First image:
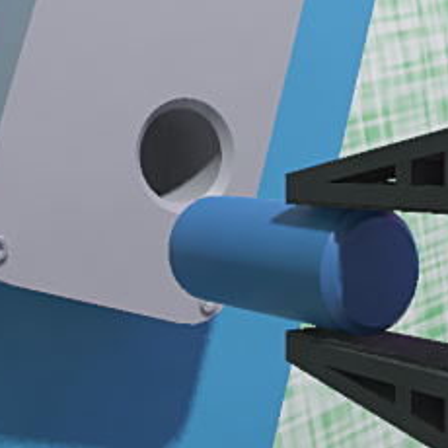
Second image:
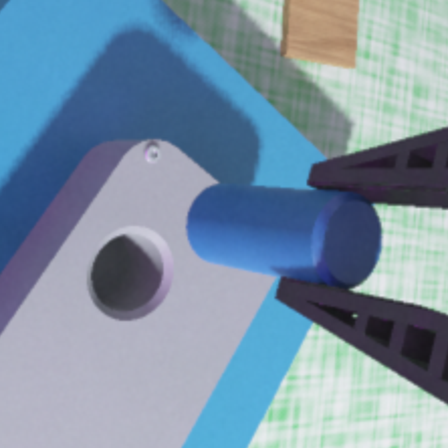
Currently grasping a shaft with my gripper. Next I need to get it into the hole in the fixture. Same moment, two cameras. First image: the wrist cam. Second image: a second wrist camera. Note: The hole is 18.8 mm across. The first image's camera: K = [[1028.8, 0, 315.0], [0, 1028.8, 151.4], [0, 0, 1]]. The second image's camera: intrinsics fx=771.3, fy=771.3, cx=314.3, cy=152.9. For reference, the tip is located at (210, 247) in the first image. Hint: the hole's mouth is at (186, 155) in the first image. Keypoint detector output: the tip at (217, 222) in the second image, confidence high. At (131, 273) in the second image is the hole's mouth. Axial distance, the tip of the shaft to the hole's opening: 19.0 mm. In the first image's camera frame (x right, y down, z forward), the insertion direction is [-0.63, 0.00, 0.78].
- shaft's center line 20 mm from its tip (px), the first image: (275, 256)
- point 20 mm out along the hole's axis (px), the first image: (246, 156)
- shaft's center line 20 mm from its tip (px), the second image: (270, 230)
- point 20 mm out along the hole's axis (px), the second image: (172, 284)
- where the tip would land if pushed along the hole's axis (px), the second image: (176, 217)
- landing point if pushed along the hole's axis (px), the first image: (155, 240)
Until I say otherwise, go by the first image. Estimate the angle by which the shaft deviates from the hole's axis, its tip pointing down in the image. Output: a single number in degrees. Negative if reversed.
-0.3
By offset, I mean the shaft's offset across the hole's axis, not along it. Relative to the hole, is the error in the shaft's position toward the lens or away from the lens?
Toward the lens
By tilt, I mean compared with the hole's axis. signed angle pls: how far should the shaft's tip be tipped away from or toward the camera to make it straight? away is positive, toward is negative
-2.0°
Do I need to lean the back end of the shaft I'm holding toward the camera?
No.
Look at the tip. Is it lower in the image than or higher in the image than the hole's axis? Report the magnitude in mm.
16.5 mm lower
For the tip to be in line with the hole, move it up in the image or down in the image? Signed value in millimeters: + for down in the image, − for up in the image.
-16.5
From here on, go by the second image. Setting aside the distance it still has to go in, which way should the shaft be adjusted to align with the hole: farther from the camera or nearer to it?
Nearer
